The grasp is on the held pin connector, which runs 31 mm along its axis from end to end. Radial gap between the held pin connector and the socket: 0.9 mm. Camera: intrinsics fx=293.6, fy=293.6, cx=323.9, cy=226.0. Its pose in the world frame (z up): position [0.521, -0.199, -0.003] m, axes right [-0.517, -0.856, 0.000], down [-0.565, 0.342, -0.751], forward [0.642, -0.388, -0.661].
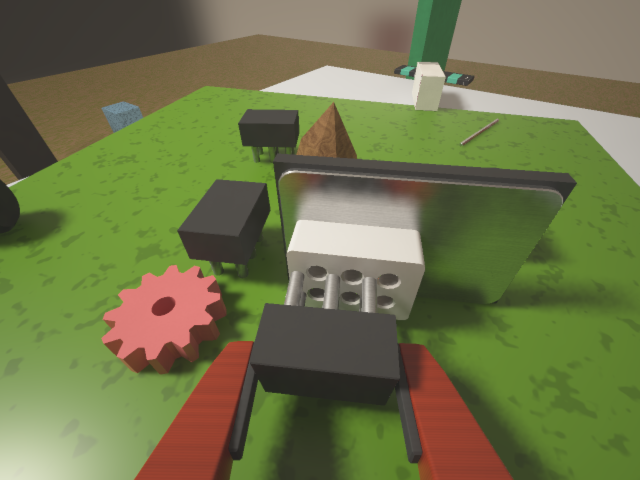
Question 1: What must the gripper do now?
Tilt the held pin connector's back end 2 degrees left and 5 degrees towards the camera, pivoting on its leading end. Shift the held pin connector 0.64 cm right. Then push it straight in.
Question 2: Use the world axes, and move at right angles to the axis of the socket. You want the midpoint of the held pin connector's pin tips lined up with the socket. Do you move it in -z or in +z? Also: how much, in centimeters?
-z, 0.07 cm
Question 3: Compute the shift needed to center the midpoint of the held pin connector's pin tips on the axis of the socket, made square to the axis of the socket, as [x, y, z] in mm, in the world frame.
[-4.0, -4.9, -0.7]
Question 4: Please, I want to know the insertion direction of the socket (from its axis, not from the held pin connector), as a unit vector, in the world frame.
[0.78, -0.63, 0.00]
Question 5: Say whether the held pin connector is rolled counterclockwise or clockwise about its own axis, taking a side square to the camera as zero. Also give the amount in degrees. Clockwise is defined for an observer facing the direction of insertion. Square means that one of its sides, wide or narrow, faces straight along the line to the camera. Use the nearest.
counterclockwise, 2 degrees
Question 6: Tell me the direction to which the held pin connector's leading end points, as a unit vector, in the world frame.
[0.79, -0.60, 0.08]
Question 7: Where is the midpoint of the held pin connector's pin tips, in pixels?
(333, 287)
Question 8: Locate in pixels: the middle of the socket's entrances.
(351, 288)
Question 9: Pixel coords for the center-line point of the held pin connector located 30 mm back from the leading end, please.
(323, 381)
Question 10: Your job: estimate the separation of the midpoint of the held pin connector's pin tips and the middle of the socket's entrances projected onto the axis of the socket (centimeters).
0.13 cm
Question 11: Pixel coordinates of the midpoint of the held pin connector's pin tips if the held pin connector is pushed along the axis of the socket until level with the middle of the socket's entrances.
(333, 284)
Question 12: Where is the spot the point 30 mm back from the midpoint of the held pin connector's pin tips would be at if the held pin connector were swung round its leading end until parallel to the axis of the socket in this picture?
(320, 377)
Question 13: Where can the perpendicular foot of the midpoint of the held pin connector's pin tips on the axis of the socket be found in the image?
(351, 291)
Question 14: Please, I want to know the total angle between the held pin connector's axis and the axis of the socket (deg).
5 degrees
